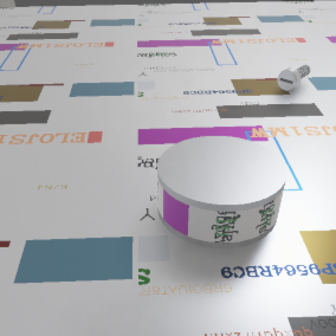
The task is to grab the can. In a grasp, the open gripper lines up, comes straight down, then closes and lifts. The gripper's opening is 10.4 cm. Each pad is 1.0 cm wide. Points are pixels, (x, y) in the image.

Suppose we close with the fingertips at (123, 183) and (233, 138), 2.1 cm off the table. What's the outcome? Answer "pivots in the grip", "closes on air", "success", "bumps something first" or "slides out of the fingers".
slides out of the fingers
